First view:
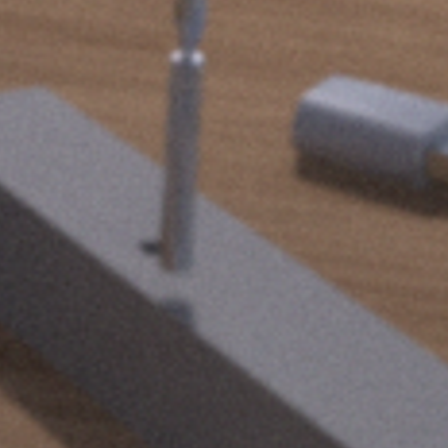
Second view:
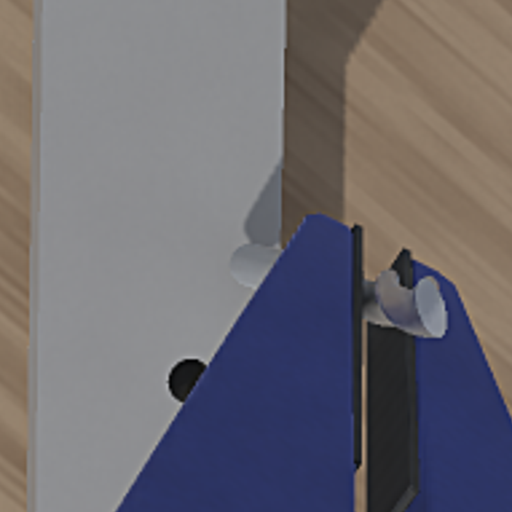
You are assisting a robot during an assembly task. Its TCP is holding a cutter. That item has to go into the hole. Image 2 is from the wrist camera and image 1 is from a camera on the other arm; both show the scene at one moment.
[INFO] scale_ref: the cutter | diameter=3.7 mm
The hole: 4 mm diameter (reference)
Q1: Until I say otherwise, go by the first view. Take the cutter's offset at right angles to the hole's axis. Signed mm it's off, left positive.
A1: -2.4 mm
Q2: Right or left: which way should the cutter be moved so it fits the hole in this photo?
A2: left
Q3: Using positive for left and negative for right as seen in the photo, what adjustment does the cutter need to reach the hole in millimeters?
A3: +2.4 mm
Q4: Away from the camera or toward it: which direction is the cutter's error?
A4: Toward the camera.
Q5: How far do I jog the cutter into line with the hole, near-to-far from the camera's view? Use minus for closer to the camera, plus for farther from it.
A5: +11.2 mm
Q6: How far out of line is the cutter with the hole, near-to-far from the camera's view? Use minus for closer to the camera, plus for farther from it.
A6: -11.2 mm
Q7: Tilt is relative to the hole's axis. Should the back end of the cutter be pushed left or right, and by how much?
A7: Right, 2°
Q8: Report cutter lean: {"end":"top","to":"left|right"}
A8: {"end":"top","to":"left"}
